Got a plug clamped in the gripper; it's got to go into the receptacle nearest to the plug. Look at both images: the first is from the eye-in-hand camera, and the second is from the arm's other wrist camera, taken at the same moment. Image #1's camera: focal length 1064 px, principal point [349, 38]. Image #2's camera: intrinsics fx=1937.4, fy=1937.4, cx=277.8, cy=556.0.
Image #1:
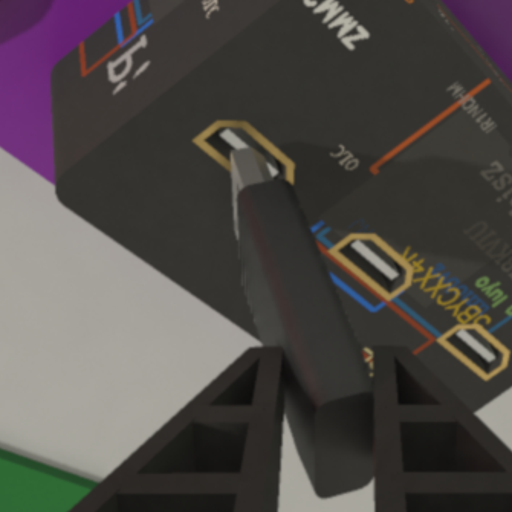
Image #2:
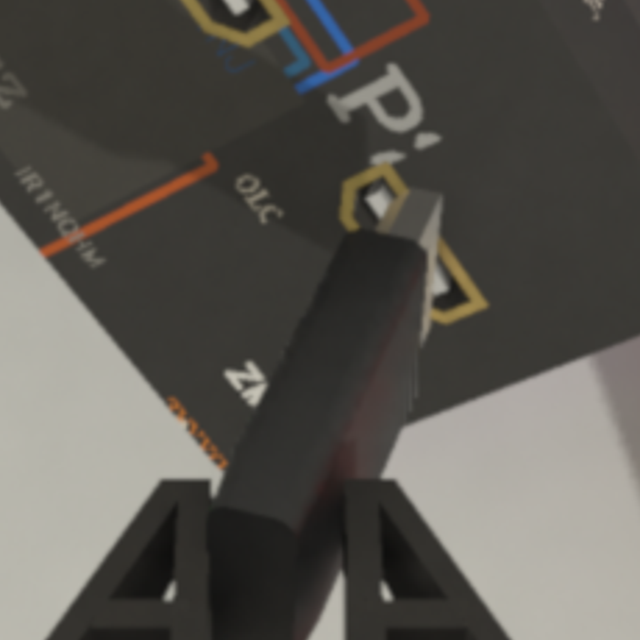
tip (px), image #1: [248, 186]
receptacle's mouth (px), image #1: [250, 157]
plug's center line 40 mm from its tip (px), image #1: [337, 426]
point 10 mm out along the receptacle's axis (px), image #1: [264, 205]
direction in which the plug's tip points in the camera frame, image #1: [-0.31, -0.52, 0.80]
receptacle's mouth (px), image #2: [405, 249]
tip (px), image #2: [410, 256]
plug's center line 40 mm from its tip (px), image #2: [262, 569]
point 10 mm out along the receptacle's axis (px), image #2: [381, 316]
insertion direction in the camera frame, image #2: [0.25, -0.67, 0.70]
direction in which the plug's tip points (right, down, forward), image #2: [0.31, -0.66, 0.68]
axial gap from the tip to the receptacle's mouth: 3.6 mm
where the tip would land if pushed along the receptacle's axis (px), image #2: [419, 232]
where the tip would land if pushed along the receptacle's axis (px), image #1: [243, 170]

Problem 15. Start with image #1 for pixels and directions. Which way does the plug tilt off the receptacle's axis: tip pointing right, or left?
left

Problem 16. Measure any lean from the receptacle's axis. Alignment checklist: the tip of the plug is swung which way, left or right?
left

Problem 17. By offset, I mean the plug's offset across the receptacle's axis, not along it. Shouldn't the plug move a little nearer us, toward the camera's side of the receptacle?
Yes

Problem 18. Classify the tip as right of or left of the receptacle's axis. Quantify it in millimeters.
left, 1.4 mm

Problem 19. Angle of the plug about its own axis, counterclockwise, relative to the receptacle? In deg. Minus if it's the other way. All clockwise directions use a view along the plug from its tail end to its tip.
-37

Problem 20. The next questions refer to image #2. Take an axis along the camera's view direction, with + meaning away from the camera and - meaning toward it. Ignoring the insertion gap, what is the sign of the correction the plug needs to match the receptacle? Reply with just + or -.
+

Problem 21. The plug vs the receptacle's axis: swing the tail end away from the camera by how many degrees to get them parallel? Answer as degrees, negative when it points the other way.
-1
